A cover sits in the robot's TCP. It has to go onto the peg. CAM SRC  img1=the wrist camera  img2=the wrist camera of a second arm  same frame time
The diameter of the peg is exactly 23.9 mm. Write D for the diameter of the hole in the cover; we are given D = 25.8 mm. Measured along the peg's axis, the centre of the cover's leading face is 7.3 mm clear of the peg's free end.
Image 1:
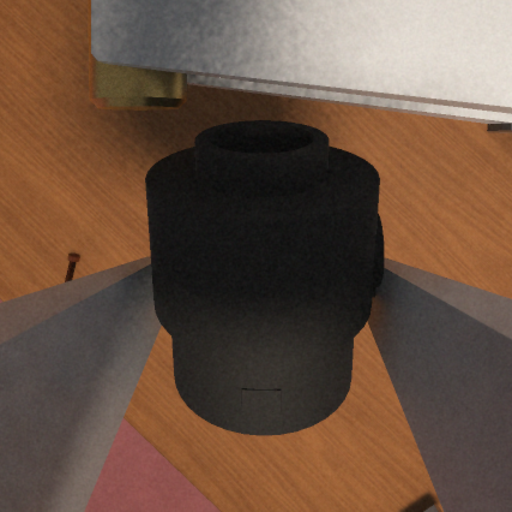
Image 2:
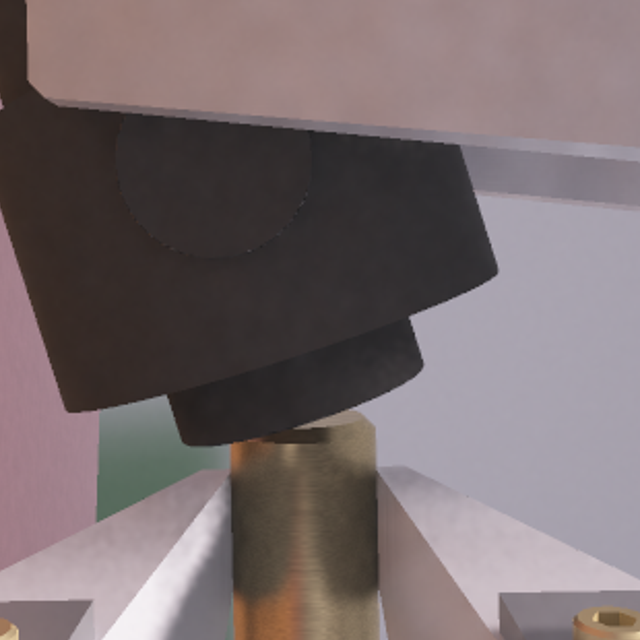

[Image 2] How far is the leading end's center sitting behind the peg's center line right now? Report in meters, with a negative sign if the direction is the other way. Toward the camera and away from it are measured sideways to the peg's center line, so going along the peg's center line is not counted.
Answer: -0.0305

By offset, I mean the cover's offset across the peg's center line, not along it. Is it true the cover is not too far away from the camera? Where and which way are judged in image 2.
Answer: Yes

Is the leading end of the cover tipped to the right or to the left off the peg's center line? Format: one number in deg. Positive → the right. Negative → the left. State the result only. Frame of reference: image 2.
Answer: 16

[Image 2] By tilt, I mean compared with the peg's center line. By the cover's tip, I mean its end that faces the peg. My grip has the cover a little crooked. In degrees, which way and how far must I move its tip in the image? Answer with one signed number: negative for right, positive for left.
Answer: 16°
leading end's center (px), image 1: (261, 137)
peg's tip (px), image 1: (138, 108)
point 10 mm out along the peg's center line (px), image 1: (139, 148)
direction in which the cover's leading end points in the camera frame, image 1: [-0.01, -0.95, -0.31]
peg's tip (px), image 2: (302, 416)
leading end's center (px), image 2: (303, 402)
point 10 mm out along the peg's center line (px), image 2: (301, 355)
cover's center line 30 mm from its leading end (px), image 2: (233, 183)
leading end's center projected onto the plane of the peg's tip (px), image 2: (304, 458)
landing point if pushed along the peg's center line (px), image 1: (261, 107)

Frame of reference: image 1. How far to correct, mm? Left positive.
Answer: 30.3 mm

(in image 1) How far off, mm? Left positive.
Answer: -30.3 mm
